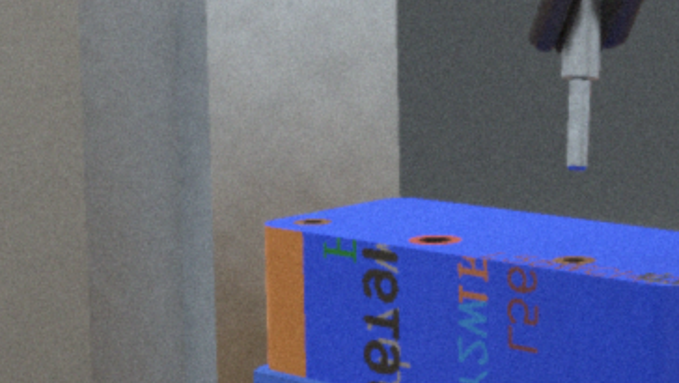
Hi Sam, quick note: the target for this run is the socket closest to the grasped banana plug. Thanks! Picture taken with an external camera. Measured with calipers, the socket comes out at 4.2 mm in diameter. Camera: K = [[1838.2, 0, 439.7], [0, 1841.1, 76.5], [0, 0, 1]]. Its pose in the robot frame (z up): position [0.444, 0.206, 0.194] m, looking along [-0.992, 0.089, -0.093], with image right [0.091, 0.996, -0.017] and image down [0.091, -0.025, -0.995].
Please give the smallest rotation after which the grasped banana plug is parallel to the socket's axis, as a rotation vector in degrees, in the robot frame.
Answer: [5, 13, 0]
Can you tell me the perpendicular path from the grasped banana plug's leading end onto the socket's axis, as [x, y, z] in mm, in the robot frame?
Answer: [4.0, -1.4, 0.0]
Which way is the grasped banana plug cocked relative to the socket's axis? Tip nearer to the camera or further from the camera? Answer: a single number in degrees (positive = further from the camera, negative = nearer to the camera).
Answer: -14
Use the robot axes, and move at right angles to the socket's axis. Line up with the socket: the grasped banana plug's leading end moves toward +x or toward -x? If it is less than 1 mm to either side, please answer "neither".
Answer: +x
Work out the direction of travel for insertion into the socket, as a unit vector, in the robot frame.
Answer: [0.00, 0.00, -1.00]
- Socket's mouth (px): [574, 260]
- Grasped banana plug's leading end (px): [576, 169]
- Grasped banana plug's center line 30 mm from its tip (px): [582, 17]
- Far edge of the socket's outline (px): [574, 258]
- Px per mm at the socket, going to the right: 5.2
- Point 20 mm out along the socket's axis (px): [573, 157]
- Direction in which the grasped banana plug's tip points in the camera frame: [-0.05, 0.99, -0.14]
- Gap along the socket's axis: 17.0 mm
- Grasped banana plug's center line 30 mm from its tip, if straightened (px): [575, 15]
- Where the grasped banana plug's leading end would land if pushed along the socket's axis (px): [577, 256]
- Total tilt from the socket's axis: 14°
